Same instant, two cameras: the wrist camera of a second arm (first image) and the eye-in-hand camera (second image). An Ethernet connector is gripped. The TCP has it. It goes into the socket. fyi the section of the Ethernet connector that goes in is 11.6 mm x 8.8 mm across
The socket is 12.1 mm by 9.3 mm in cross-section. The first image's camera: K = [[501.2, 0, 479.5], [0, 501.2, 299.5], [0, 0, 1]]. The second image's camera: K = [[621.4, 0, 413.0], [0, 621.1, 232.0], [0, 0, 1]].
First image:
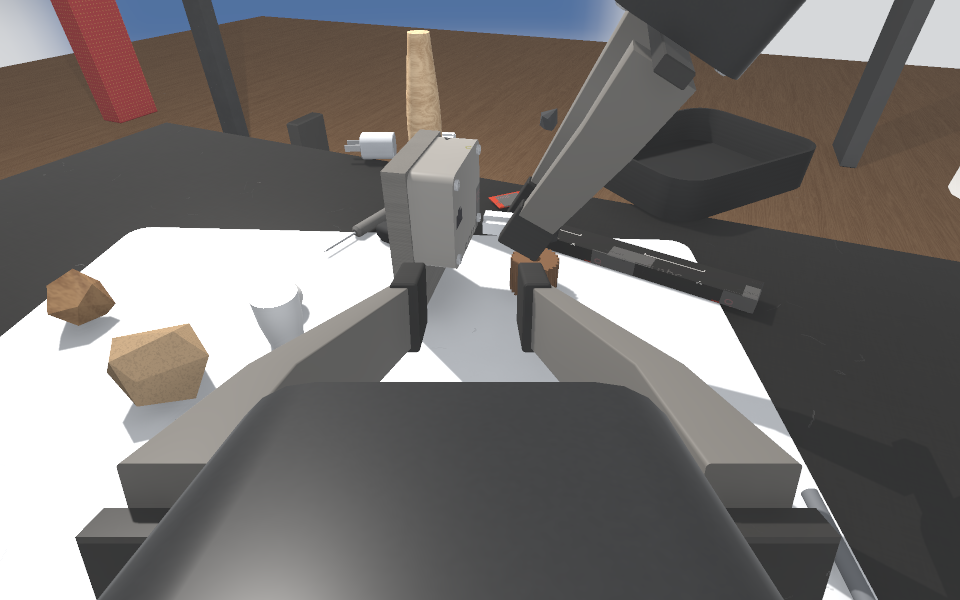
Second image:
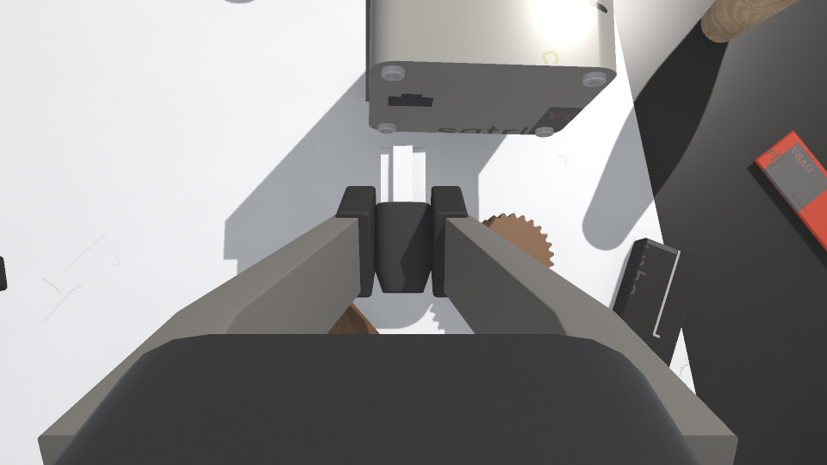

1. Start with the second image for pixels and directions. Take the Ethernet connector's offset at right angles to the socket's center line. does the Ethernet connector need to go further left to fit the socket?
no

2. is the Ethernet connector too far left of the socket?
yes
